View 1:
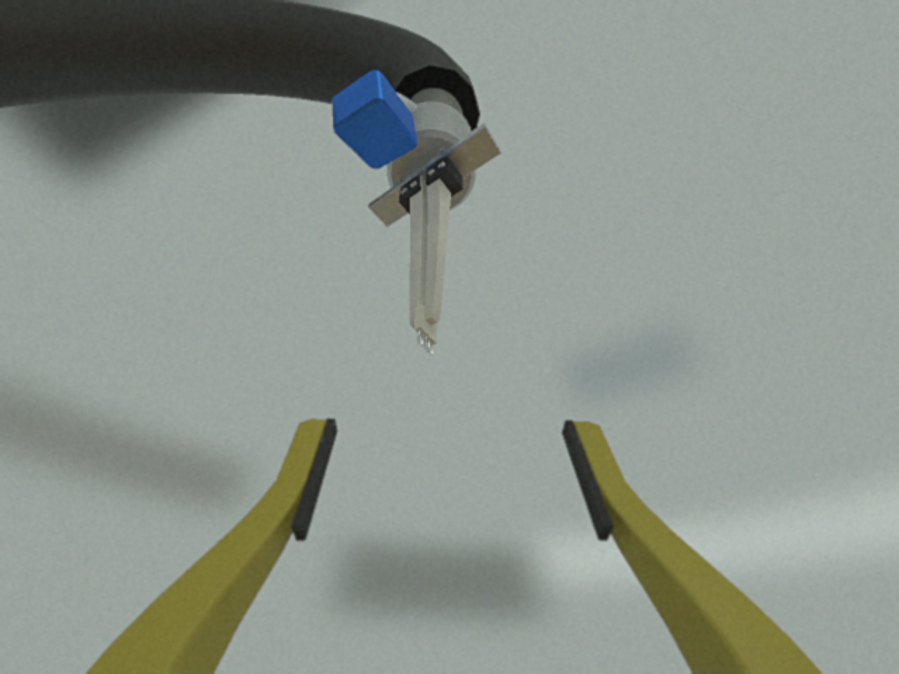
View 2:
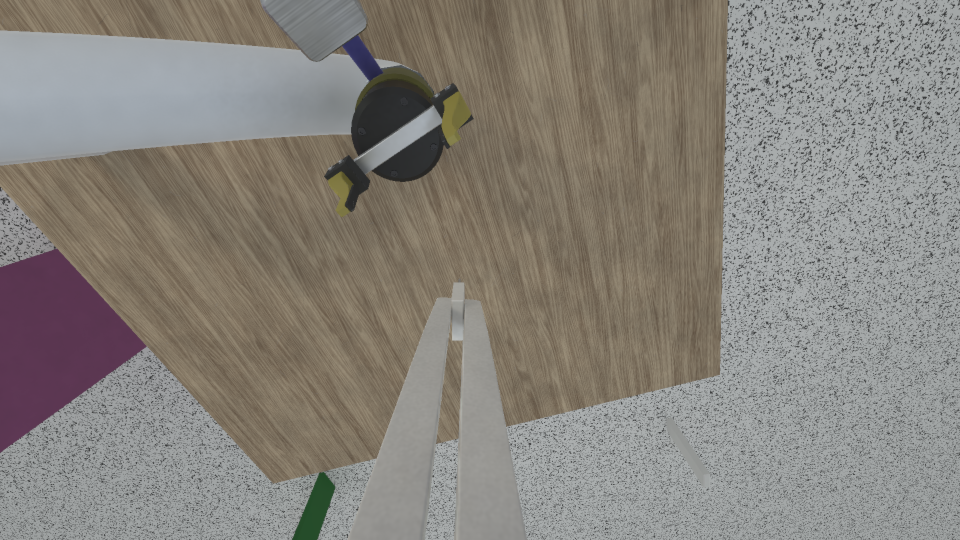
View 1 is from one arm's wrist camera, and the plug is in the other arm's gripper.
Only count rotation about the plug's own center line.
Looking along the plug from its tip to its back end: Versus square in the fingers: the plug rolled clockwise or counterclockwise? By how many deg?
clockwise, 5°
